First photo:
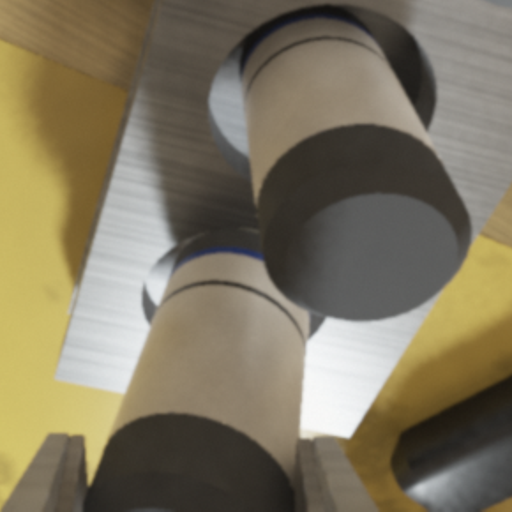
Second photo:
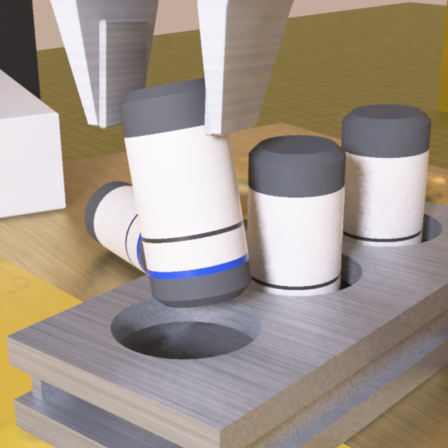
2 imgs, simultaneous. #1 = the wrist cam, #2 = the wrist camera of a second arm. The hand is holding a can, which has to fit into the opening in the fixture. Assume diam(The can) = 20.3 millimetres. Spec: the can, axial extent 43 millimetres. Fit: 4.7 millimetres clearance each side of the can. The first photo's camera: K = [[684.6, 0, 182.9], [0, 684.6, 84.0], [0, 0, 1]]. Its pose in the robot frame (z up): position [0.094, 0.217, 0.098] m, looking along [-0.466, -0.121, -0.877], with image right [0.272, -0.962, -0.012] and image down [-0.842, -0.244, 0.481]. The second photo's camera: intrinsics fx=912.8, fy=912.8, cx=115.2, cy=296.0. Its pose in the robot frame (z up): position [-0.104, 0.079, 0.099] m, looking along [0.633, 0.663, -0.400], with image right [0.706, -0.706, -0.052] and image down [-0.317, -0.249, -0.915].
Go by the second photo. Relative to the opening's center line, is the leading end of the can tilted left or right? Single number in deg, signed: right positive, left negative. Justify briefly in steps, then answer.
Leading end at [203, 296]
30 mm back along its center line: [179, 149]
If it were straight, that would be at [201, 151]
The difference has a component of 21.8 px left
At about 5.21 px/mm, that's 21.8 / 5.21 = 4.2 mm
Its back end leans asin(4.2 / 30) = 8° that way, so its leading end points right
=> 8
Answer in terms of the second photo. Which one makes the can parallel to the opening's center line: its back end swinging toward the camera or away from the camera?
Toward
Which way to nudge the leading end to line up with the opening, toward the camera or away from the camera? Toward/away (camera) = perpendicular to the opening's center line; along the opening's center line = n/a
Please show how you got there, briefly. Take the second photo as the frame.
The second photo: leading end at [203, 296], opening at [185, 324]
The first photo: leading end at [241, 279], opening at [236, 302]
Let g be the gap along the axis, d the offset away from the second photo's camera, and s the offset to the right in the second photo
s ≈ 3.6 mm
In the second photo it looks 5.5 mm out along the axis: 0.9 g + 0.43 d = 5.5
In the first photo it looks -3.1 mm out along the axis: 0.72 g - 0.65 d - 0.24 s = -3.1
Solving: g = 2.9 mm, d = 6.7 mm
=> Toward
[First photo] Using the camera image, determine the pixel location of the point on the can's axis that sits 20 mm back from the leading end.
[218, 383]
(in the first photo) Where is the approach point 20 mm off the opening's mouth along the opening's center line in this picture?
[244, 418]
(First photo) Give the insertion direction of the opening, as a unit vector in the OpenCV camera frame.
[0.01, -0.48, 0.88]
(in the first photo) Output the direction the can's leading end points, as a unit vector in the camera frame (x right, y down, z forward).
[0.22, -0.37, 0.90]
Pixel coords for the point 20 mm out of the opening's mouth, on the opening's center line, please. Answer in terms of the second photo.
[183, 228]
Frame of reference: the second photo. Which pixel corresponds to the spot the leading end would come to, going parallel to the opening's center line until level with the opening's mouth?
[203, 309]
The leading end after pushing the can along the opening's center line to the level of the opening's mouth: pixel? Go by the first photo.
[240, 265]
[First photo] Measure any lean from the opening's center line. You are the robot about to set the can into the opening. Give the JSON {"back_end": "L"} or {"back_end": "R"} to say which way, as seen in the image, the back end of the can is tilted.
{"back_end": "L"}
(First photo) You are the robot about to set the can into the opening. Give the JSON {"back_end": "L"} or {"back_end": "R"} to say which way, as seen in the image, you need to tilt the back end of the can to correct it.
{"back_end": "R"}
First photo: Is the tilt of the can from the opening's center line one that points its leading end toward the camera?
No
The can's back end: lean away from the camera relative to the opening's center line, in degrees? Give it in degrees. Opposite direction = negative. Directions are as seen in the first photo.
-8
